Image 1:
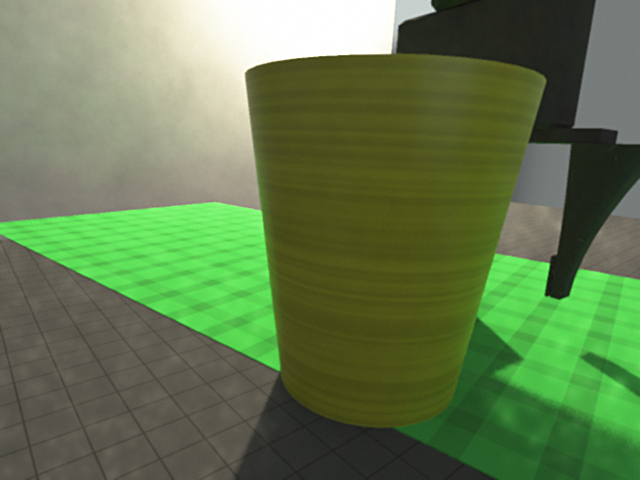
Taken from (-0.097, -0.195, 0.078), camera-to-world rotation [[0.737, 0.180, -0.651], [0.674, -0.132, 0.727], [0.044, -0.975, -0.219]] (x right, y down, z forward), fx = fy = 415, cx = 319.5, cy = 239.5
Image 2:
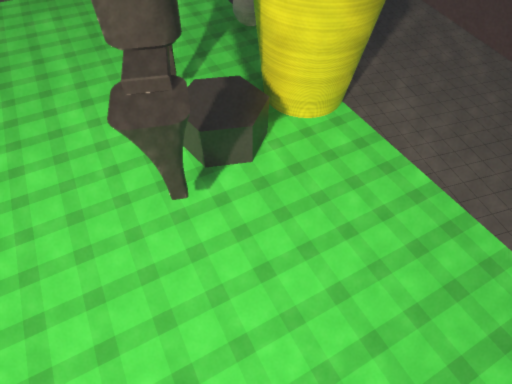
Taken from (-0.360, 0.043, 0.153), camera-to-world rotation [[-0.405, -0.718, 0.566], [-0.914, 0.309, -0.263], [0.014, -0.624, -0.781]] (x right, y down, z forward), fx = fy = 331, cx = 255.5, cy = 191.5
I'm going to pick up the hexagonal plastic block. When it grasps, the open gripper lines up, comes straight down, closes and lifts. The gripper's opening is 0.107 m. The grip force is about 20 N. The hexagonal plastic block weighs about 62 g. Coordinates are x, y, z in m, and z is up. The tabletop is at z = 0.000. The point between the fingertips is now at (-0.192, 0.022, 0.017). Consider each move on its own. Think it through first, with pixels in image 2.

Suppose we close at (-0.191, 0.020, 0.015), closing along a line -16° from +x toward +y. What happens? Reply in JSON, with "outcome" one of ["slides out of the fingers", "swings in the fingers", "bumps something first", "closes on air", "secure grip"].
Open fingertips: (178, 77) and (175, 189)
Their height above the table: 0.015 m
Way in: clear.
The fingers overlap it by 0.015 m from their tips.
They meet a corner or a slope.
That's too steep for friction to hold.
Answer: {"outcome": "slides out of the fingers"}

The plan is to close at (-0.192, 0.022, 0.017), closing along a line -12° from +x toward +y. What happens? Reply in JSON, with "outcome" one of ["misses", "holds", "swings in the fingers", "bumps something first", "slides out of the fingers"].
Open fingertips: (170, 76) and (179, 189)
Their height above the table: 0.017 m
Way in: clear.
The fingers overlap it by 0.013 m from their tips.
They meet a corner or a slope.
That's too steep for friction to hold.
Answer: {"outcome": "slides out of the fingers"}

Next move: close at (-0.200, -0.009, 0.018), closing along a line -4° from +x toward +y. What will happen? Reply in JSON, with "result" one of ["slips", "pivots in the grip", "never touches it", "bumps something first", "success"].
Open fingertips: (204, 72) and (253, 177)
Their height above the table: 0.018 m
Way in: clear.
The fingers overlap it by 0.011 m from their tips.
Width at the pads: 0.053 m
Once gripped, the pads press on it about 10° from head-on.
Weight: about 62 g
Center of mass: (222, 120), 0.001 m horizontally from the middle of where it's gripped
The pads can hold that.
Answer: {"result": "success"}
